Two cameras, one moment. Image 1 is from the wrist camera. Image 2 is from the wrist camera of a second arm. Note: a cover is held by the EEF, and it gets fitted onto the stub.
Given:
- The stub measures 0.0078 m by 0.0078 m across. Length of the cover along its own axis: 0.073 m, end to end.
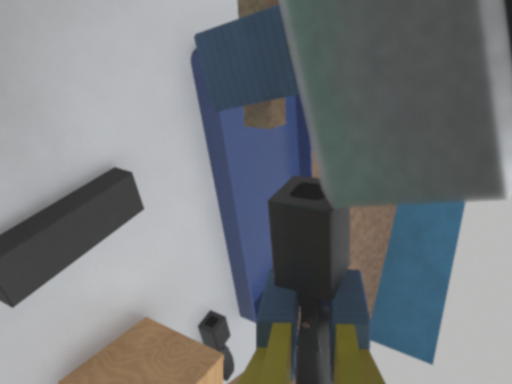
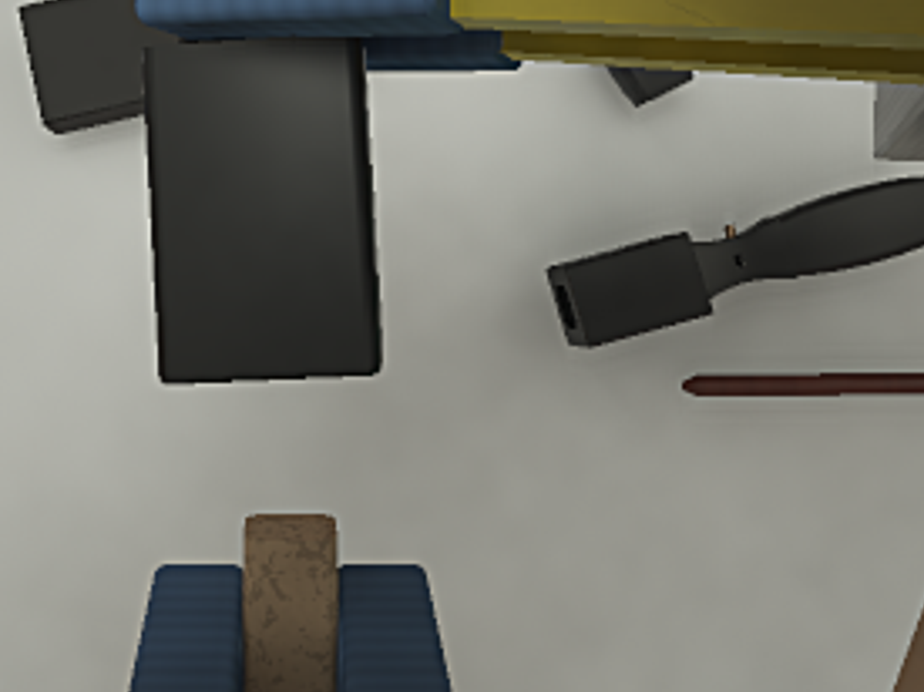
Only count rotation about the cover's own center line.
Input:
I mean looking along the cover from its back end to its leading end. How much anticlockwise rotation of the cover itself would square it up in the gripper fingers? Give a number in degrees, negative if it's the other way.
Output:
-19
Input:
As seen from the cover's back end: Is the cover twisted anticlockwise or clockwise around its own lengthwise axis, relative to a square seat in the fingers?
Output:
Anticlockwise
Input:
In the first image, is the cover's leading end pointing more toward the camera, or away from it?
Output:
Toward
